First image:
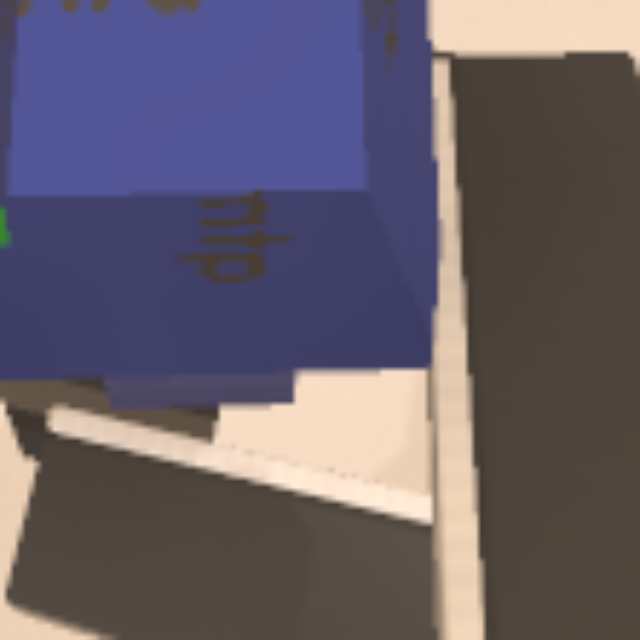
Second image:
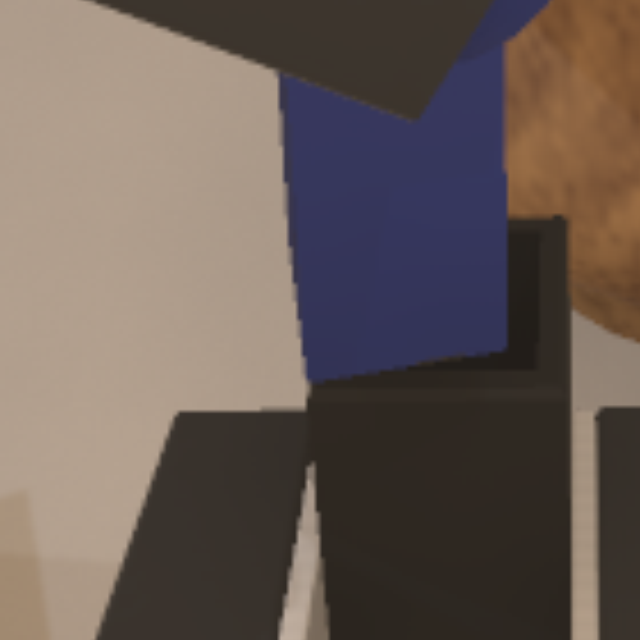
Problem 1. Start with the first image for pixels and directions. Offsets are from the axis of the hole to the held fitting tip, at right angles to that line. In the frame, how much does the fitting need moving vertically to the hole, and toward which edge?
2.8 mm, toward the top edge
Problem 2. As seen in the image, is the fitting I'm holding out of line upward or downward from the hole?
downward
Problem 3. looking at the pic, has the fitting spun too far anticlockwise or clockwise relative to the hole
anticlockwise
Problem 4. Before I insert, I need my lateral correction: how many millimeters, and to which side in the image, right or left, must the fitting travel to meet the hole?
3.8 mm, left
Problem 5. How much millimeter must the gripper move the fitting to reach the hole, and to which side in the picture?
3.8 mm to the left
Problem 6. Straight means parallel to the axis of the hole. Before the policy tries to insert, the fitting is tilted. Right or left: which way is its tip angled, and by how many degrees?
Right, 1.7 degrees
